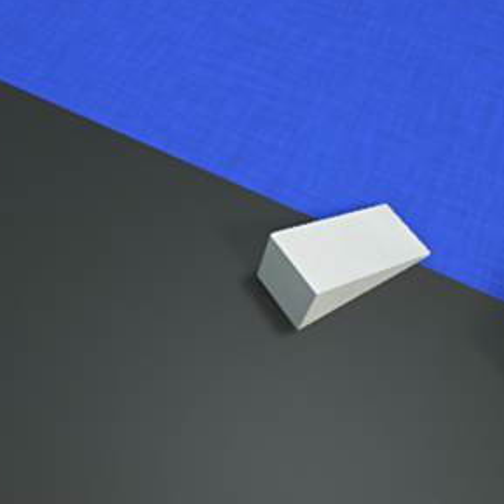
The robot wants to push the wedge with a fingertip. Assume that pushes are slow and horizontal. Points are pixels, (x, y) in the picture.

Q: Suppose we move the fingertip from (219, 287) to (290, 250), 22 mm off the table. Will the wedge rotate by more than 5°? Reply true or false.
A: true

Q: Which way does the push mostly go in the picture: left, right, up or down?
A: right
